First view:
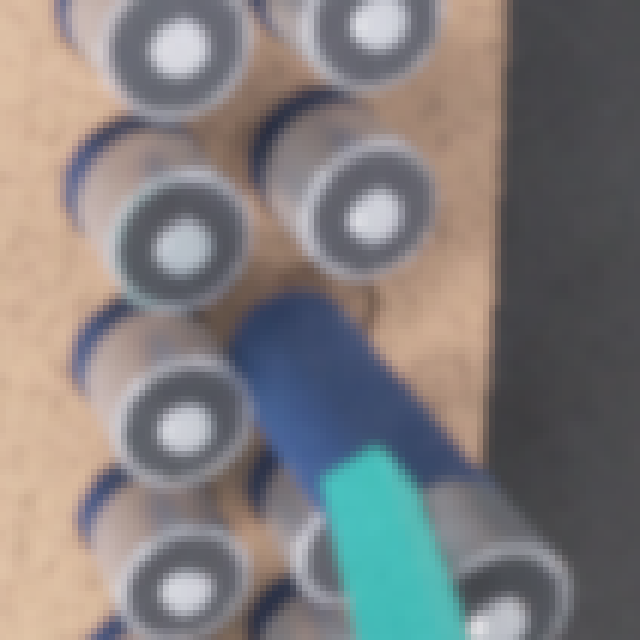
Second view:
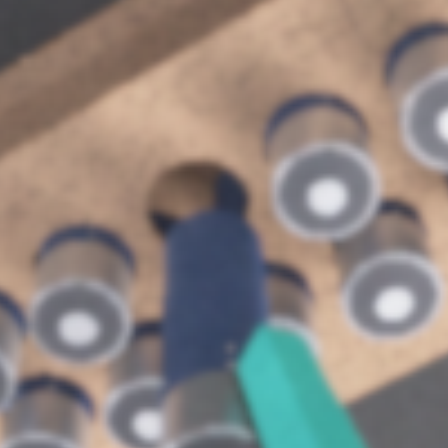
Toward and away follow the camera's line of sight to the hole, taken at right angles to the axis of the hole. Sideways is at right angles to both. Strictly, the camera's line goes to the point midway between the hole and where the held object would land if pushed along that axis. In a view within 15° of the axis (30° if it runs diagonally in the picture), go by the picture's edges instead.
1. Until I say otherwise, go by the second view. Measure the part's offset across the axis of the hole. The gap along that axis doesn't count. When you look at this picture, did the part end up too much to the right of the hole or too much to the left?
right
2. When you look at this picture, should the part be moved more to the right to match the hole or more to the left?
left
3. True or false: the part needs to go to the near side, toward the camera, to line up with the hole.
True
